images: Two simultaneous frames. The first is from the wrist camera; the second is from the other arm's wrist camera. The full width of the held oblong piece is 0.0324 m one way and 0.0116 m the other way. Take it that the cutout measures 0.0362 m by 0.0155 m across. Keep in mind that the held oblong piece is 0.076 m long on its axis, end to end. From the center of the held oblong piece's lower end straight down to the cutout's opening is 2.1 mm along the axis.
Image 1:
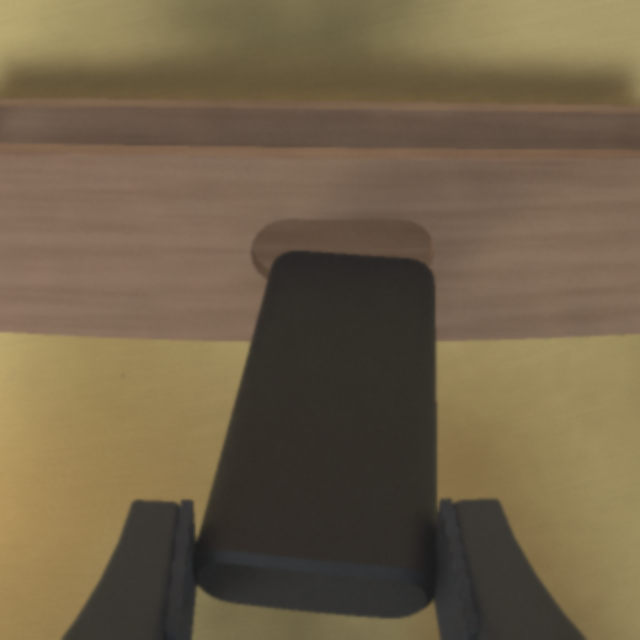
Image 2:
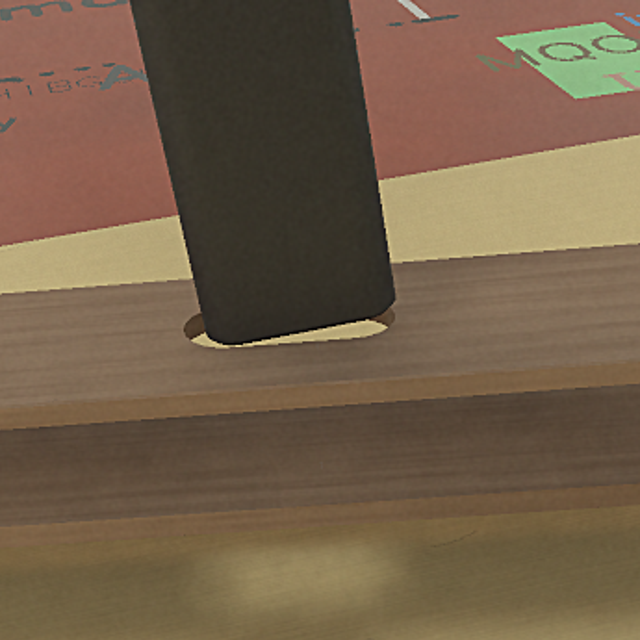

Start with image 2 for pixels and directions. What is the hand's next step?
Tilt the held oblong piece's back end 8 degrees to the right, pivoting on its tip. Shift the held oblong piece 2 mm to the left and 4 mm further from the camera. Then guide it straight in.

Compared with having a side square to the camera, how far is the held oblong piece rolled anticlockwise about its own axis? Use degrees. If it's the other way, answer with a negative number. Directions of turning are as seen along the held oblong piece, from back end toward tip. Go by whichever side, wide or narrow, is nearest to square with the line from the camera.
0
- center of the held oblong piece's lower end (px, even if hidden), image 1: (352, 275)
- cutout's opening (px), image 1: (343, 253)
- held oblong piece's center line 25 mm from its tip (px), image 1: (342, 355)
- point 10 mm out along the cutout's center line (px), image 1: (346, 281)
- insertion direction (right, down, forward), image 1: [0.00, -0.40, 0.92]
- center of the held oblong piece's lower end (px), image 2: (301, 319)
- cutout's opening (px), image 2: (288, 321)
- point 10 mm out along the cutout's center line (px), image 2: (286, 268)
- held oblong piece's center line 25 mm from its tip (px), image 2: (274, 184)
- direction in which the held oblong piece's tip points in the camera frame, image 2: [0.23, 0.83, 0.51]
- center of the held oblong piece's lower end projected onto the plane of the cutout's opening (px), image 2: (301, 331)
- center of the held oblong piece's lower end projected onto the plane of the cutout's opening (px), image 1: (352, 270)

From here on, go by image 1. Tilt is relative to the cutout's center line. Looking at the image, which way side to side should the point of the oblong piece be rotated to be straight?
Left
